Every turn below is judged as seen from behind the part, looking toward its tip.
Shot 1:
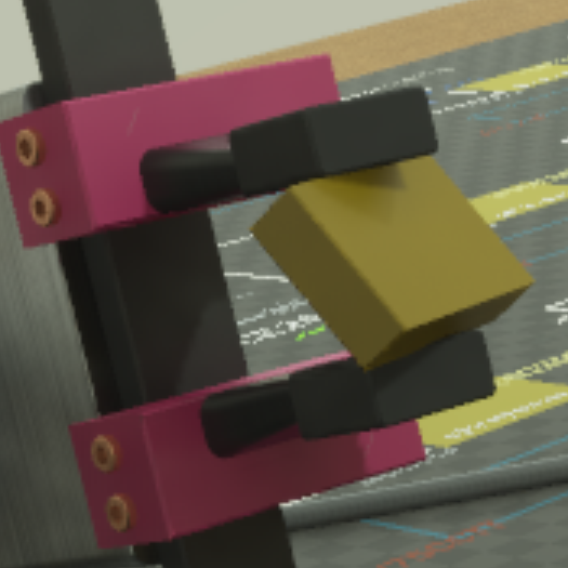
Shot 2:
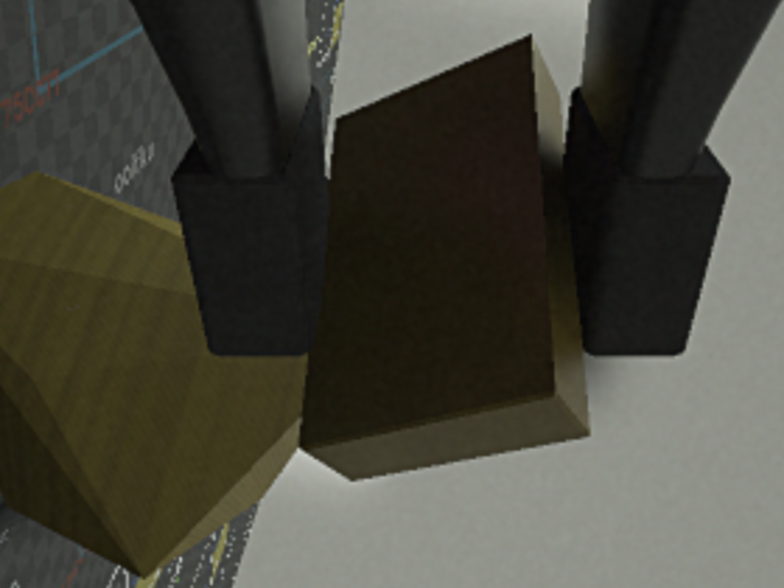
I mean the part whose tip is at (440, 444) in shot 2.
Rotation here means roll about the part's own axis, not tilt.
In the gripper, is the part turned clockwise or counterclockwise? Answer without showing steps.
clockwise
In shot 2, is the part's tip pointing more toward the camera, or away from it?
toward
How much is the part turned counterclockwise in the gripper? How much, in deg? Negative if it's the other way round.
-28
